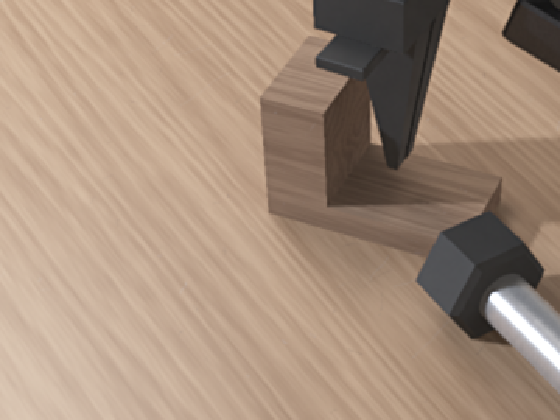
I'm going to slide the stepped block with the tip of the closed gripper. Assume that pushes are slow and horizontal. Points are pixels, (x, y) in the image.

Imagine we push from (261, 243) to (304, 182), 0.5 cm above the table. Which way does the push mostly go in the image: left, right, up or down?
up

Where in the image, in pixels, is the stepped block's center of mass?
(348, 154)

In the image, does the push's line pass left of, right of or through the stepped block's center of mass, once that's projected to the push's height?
Left of it

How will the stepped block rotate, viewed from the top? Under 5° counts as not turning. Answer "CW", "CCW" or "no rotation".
CW
